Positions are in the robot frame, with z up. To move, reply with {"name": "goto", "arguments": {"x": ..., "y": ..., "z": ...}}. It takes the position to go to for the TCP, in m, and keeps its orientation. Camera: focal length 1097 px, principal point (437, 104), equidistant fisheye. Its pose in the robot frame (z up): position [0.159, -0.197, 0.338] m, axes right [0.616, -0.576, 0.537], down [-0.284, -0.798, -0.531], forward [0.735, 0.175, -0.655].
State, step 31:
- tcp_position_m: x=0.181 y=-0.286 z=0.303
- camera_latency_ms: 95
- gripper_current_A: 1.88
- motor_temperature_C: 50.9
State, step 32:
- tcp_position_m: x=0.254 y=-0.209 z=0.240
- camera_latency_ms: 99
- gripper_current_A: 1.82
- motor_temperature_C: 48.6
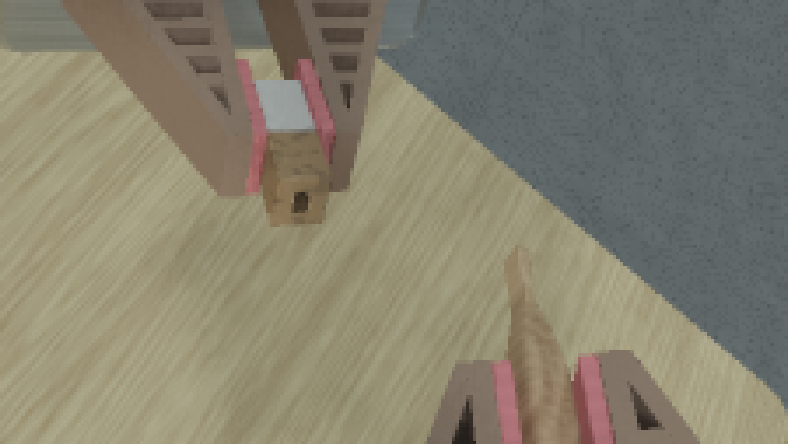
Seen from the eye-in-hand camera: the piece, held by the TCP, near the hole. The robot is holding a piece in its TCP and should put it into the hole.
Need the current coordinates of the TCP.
x=0.254 y=-0.209 z=0.240
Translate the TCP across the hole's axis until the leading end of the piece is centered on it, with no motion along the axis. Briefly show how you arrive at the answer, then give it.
Now at x=0.254 y=-0.209 z=0.240
Move by x=-0.018 y=0.005 z=-0.019
x: 0.254 - 0.018 = 0.236
y: -0.209 + 0.005 = -0.204
z: 0.240 - 0.019 = 0.221
Answer: {"name": "goto", "arguments": {"x": 0.236, "y": -0.204, "z": 0.221}}
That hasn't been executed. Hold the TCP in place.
{"name": "goto", "arguments": {"x": 0.254, "y": -0.209, "z": 0.240}}
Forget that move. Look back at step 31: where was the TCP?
x=0.181 y=-0.286 z=0.303
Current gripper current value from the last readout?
1.82 A
